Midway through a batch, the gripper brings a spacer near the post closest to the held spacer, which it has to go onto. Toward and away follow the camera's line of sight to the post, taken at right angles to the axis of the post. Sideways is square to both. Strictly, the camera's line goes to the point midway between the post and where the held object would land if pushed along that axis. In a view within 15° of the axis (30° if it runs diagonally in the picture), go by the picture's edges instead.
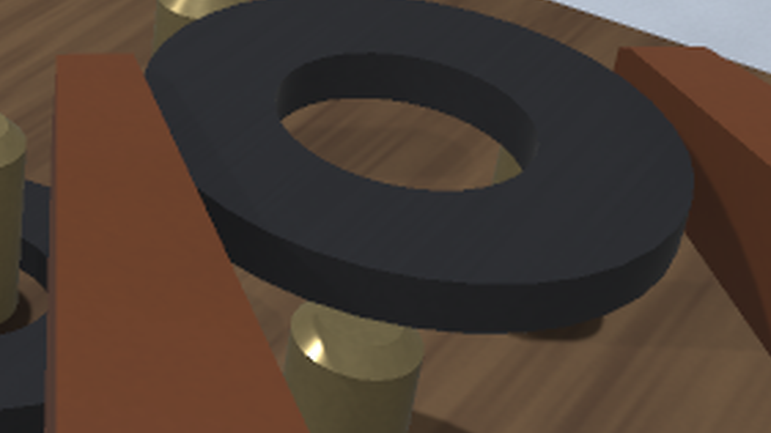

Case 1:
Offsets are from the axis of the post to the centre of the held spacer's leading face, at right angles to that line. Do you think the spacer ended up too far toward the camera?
Yes
